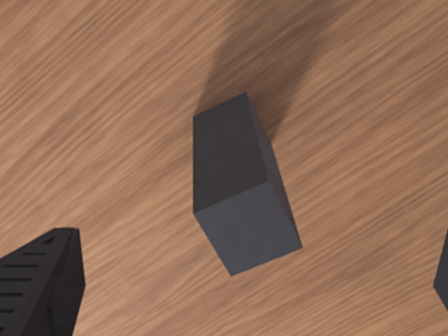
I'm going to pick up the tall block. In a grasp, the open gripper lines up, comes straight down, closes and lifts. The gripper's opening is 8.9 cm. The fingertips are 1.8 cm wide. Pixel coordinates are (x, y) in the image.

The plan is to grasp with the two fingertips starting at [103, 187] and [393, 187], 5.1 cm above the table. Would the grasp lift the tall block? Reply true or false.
true
